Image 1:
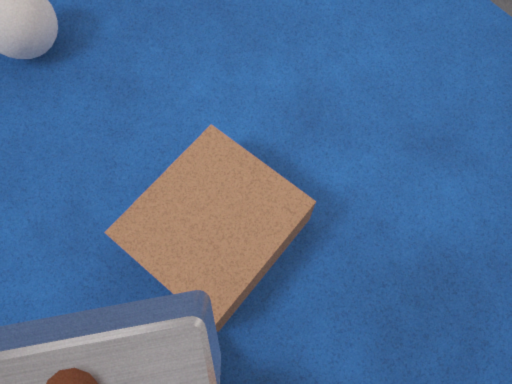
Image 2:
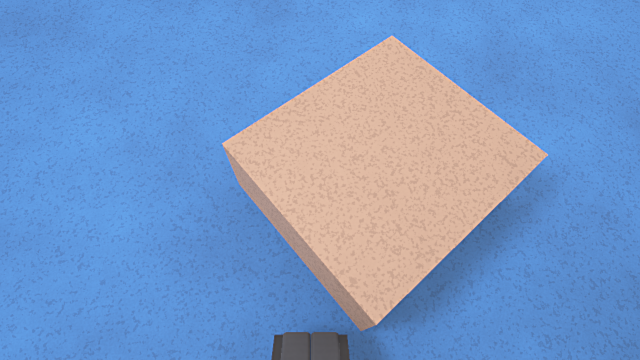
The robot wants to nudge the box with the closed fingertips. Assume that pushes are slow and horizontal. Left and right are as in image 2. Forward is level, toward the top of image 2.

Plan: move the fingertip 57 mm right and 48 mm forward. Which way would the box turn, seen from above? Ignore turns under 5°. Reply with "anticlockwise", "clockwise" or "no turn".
anticlockwise
